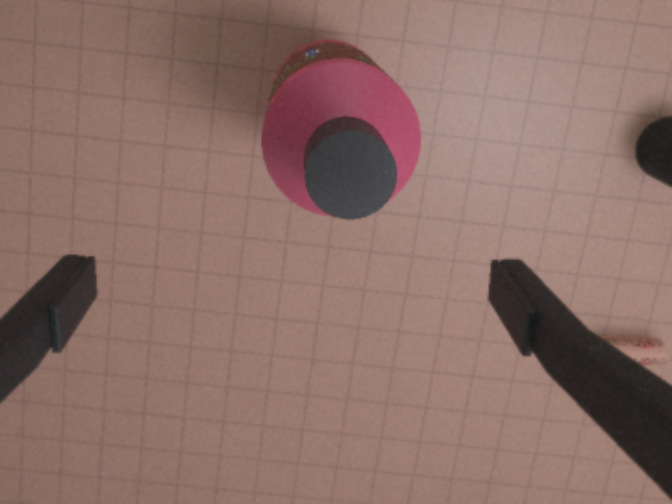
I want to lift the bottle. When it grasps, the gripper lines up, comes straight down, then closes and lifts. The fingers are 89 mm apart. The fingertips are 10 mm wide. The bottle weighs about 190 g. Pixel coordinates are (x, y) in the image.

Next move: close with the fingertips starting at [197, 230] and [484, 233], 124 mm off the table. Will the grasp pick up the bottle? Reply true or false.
false
